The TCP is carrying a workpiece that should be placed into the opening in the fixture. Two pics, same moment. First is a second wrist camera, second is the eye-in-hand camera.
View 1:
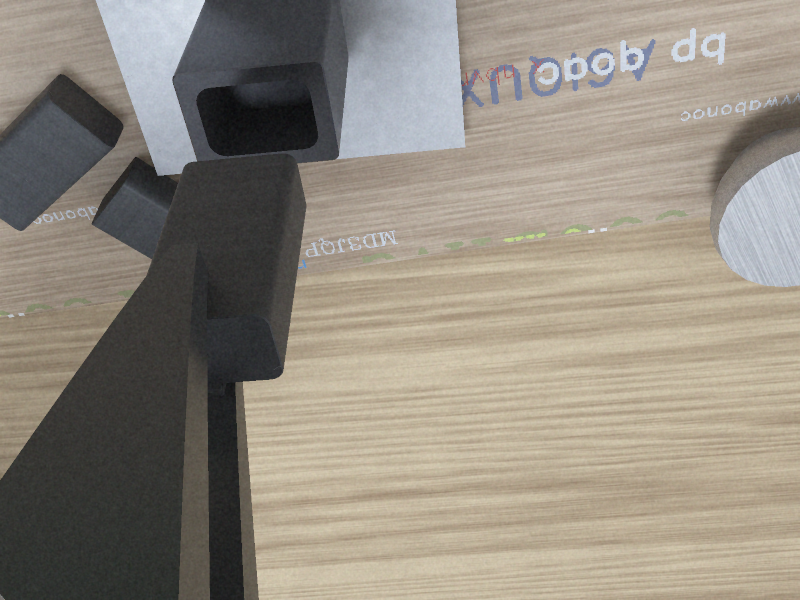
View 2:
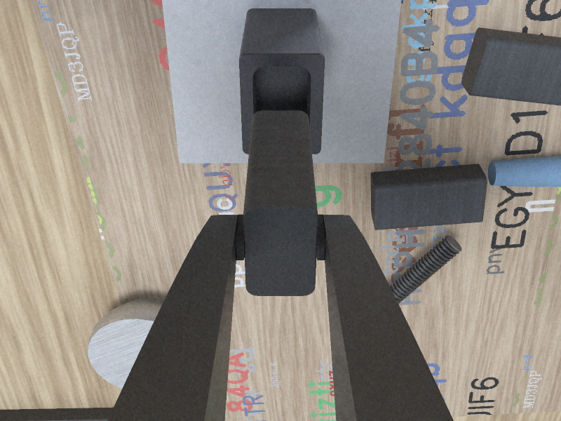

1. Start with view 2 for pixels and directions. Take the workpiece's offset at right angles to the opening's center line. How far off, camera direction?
0.9 mm too far from the camera.
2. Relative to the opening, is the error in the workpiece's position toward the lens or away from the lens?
Away from the lens
